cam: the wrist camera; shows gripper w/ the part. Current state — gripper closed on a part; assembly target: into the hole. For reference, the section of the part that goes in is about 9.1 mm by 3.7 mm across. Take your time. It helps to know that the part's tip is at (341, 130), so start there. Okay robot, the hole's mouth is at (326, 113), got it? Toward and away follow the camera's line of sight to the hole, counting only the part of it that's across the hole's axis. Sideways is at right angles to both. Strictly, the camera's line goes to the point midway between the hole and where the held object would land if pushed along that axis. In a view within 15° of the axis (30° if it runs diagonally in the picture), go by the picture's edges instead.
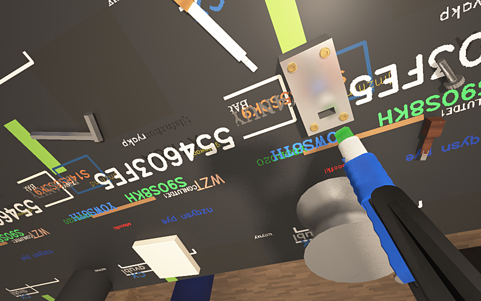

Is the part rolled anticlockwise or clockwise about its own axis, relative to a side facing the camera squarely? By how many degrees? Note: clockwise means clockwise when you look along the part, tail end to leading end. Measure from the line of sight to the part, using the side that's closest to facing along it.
anticlockwise, 5°
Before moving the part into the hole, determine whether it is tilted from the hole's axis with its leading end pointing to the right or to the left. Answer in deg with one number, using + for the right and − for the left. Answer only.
0
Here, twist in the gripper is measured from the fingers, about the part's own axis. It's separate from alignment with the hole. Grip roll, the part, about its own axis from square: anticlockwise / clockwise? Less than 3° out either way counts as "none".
anticlockwise
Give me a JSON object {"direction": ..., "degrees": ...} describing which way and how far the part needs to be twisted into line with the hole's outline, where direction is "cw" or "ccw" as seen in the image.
{"direction": "cw", "degrees": 14}
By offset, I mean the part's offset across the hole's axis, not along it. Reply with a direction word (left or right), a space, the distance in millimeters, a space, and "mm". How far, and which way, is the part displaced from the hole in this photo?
right 2.8 mm
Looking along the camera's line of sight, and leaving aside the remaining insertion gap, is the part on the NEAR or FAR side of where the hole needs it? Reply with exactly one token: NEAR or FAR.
FAR
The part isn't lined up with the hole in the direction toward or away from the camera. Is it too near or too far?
Too far
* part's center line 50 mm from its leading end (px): (371, 184)
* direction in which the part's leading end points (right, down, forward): [0.09, -0.55, 0.83]
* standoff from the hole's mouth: 10.7 mm
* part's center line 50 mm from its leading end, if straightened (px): (371, 184)
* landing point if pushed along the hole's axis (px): (336, 122)
